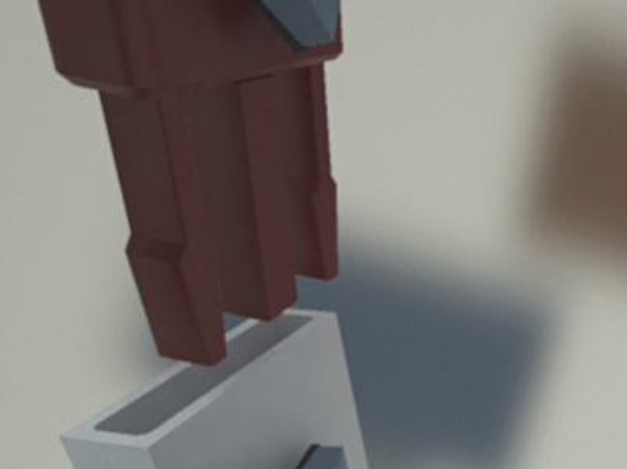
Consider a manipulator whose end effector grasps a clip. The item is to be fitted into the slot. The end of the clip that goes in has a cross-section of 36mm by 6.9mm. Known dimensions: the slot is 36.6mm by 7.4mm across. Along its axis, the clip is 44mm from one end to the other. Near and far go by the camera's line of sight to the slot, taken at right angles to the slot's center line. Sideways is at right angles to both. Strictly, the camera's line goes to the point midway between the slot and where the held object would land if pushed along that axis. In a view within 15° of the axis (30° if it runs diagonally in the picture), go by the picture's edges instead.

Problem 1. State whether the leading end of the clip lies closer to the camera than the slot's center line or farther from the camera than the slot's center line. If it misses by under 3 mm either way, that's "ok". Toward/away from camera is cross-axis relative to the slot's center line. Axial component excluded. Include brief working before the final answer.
Leading end at x=260, y=309, slot at x=219, y=364
Gap along the axis ≈ 6.2 mm
Pushed straight in, it lands at x=271, y=352
Its miss has a component of 3.2 px farther from the camera
Scale that way ≈ 2.89 px/mm
Offset = 3.2 / 2.89 = 1.1 mm
Final answer: ok
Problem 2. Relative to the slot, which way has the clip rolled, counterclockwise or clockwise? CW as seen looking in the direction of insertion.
counterclockwise
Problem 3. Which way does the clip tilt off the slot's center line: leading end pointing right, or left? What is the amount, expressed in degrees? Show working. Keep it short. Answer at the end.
Leading end at x=260, y=309
30 mm back along its center line: x=225, y=51
If it were straight, that would be at x=190, y=47
The difference has a component of 32.2 px right
At about 9.97 px/mm, that's 32.2 / 9.97 = 3.2 mm
Its rear end leans asin(3.2 / 30) = 6° that way, so its leading end points left
Final answer: 6 degrees left
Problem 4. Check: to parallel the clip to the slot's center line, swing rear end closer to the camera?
no
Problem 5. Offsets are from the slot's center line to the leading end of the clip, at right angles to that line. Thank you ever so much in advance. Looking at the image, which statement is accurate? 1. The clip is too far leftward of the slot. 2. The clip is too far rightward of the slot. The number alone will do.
2
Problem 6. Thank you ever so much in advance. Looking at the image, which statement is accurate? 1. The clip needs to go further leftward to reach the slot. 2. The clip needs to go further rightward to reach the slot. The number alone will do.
1
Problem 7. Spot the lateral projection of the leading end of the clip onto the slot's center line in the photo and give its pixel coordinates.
x=205, y=320
